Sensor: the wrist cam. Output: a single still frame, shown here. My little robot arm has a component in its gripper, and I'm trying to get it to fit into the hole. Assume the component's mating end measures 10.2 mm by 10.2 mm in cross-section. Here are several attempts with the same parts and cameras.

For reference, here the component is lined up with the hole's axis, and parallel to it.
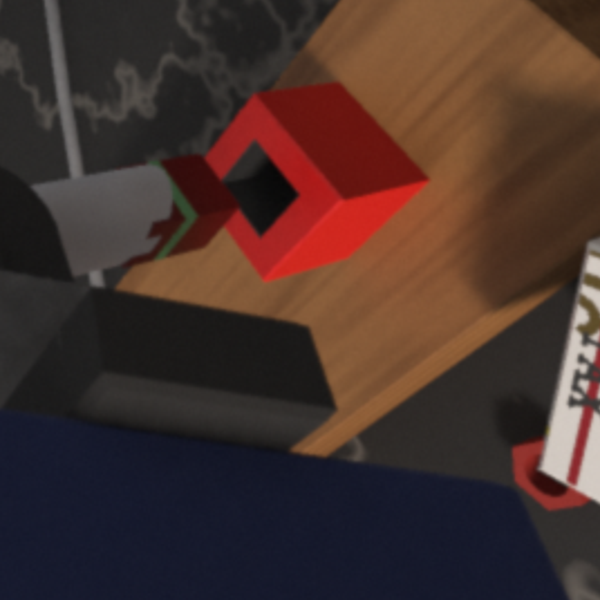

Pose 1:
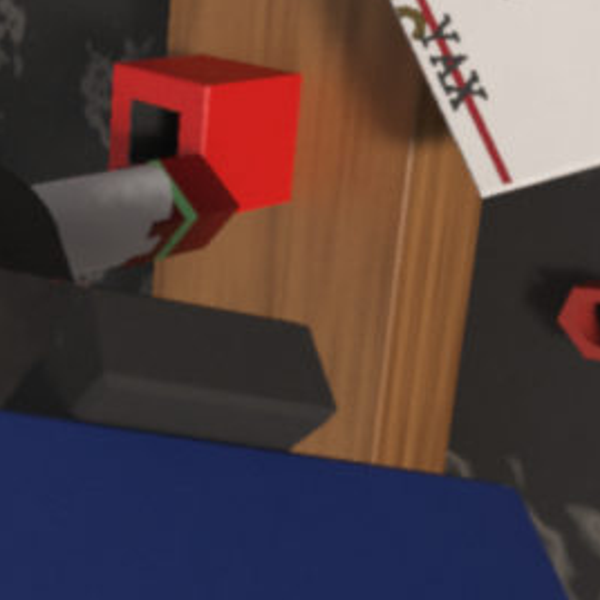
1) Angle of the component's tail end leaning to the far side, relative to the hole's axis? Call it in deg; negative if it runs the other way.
0
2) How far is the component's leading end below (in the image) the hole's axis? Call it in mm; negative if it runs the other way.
11
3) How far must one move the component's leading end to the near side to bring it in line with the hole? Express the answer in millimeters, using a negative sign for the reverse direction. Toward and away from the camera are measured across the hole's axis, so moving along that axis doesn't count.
-8
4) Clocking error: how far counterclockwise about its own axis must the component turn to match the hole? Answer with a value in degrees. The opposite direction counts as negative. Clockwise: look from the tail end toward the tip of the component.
35
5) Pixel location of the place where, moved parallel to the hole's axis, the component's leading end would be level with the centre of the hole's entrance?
[205, 199]
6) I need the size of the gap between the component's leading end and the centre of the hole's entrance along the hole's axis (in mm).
0 mm

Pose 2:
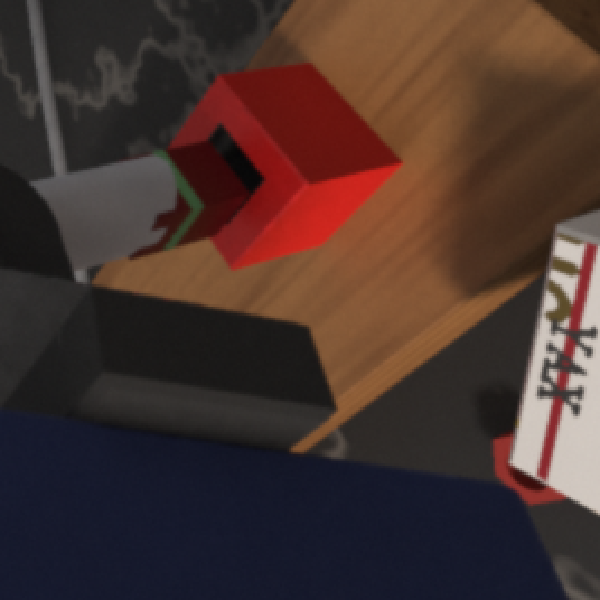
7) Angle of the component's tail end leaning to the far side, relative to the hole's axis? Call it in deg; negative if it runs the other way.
3
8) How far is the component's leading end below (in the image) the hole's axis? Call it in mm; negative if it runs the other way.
2
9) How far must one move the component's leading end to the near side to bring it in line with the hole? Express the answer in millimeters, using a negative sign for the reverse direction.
-1
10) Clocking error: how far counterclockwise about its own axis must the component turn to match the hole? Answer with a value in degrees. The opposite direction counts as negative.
0
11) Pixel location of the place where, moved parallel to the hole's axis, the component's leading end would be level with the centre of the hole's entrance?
[231, 184]
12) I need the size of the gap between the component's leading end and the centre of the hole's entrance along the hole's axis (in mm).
3 mm

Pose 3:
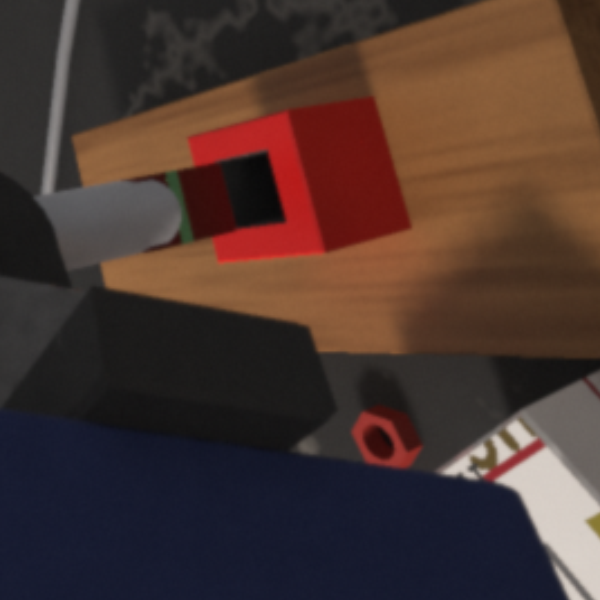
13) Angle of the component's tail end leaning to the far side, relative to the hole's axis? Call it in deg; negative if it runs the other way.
0
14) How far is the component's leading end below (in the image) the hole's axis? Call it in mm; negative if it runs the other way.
0
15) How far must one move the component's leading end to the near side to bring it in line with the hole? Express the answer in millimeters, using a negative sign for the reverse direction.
0
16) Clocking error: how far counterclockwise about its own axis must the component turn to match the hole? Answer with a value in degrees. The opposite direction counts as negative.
0
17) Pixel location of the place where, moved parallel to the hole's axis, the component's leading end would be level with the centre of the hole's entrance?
[249, 190]
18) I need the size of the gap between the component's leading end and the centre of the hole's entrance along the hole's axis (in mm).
10 mm

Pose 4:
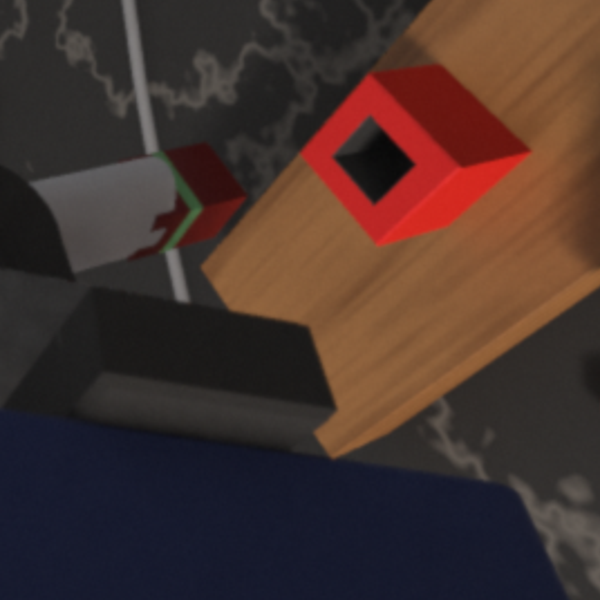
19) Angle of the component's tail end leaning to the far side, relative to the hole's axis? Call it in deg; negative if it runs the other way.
3
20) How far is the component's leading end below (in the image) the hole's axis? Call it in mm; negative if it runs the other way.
-1
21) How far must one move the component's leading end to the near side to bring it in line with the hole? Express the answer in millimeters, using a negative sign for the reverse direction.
-1
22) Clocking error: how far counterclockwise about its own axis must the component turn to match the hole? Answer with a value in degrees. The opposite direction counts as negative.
0
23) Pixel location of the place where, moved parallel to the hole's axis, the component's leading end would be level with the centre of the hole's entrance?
[376, 154]
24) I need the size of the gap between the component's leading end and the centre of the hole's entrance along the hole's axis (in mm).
39 mm
